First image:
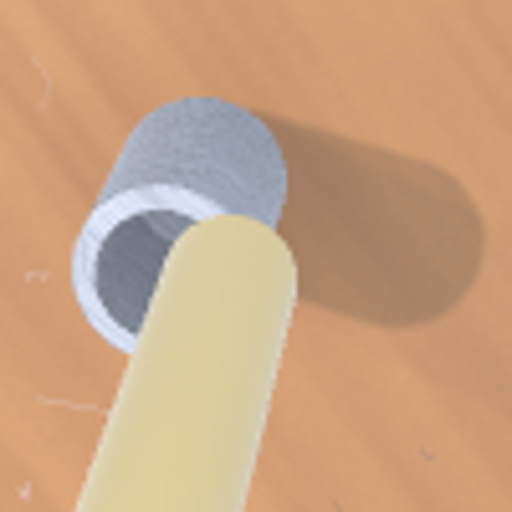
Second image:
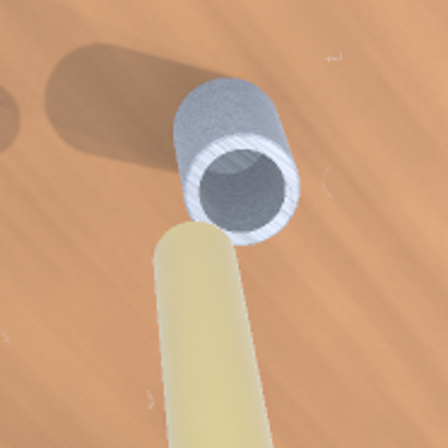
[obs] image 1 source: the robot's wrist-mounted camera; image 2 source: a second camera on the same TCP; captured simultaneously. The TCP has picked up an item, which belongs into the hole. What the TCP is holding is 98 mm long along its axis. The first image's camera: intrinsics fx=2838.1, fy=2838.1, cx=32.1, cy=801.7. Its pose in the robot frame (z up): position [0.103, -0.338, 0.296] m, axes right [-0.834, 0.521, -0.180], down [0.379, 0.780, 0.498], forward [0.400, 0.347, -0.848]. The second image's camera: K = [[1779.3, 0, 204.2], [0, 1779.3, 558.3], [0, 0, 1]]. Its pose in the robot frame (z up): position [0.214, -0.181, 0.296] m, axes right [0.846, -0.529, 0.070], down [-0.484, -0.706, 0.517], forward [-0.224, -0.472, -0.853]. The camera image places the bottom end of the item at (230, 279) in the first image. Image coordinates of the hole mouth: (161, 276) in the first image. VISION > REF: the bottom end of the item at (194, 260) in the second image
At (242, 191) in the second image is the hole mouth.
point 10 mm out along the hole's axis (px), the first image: (147, 312)
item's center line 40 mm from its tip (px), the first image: (177, 453)
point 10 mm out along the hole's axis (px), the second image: (248, 214)
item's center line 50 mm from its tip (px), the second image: (214, 405)
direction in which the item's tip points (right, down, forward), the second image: [-0.06, -0.51, 0.86]
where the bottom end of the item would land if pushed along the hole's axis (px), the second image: (188, 226)
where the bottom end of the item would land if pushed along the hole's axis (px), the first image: (248, 228)
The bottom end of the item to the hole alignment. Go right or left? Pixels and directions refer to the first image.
left
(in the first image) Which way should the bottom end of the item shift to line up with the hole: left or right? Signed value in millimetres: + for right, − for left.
-6.2
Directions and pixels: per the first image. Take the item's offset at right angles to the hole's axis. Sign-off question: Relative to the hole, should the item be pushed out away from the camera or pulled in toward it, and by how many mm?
Out away from the camera, 7.8 mm
